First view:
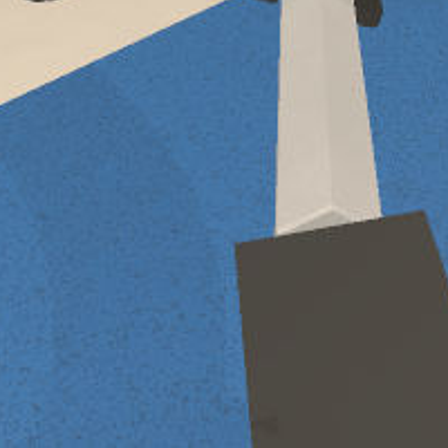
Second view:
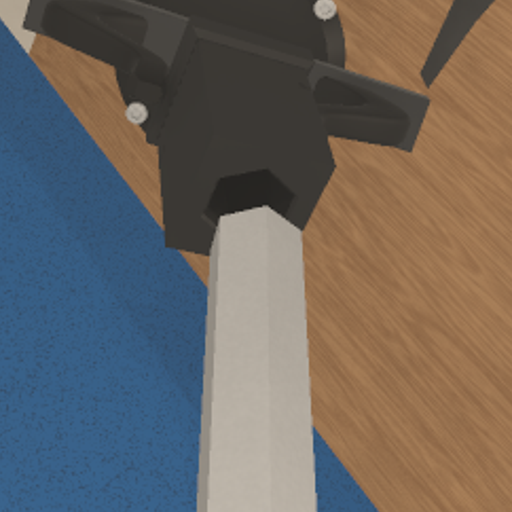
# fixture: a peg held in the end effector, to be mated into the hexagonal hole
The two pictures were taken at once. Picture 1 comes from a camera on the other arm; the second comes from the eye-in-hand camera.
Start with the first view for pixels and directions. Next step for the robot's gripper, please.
Swing the peg's rear end 5° left and 5° to the near side, pivoting on its leading end. Turn it 8° clockwise, as seen from its rear end. Then slide it straight in.
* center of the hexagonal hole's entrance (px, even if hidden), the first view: (338, 309)
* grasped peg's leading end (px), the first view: (328, 259)
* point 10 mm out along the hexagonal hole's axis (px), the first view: (325, 248)
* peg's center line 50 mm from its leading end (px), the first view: (318, 61)
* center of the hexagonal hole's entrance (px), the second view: (249, 207)
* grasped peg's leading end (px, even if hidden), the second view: (255, 239)
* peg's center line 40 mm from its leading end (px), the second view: (255, 460)
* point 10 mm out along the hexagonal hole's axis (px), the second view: (257, 247)
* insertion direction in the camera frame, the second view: [-0.14, -0.56, 0.82]
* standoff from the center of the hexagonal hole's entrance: 8.0 mm
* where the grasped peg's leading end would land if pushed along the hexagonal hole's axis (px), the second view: (249, 207)
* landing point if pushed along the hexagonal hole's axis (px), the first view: (338, 309)

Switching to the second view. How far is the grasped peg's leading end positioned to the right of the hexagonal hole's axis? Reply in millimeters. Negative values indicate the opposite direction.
0.0
